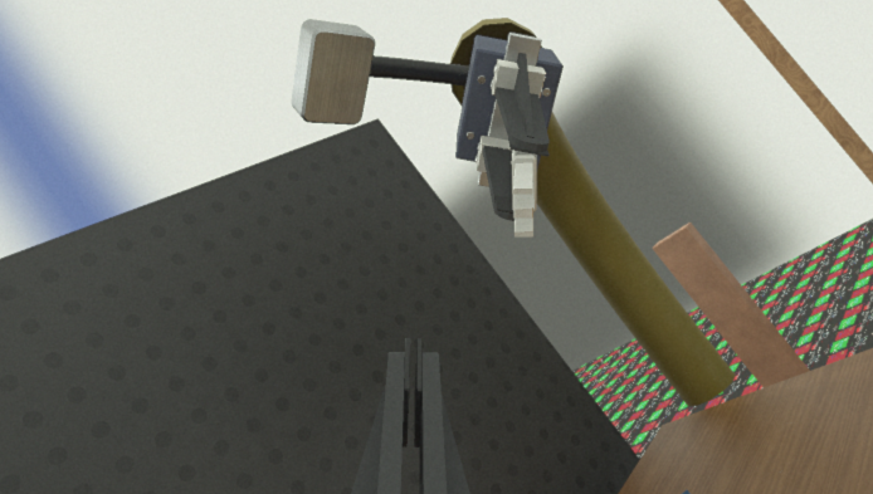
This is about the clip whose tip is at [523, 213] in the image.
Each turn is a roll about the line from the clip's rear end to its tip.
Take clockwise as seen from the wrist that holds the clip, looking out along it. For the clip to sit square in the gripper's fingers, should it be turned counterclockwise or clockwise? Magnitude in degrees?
counterclockwise, 13.8°
